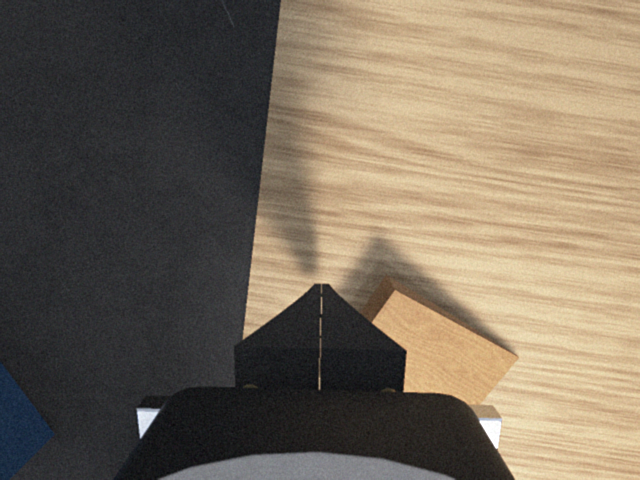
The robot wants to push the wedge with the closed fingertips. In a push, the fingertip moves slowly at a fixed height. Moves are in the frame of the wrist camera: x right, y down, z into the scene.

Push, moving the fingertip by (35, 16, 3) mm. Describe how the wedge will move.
It slides along with almost no turn.

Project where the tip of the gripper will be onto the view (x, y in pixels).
(390, 331)

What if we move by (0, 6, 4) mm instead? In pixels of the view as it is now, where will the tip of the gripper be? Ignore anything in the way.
(321, 310)

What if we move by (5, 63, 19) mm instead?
(330, 409)

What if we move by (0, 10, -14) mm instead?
(321, 327)

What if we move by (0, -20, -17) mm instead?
(321, 260)

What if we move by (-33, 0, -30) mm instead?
(239, 312)

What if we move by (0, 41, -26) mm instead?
(321, 408)

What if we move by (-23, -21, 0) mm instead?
(273, 256)
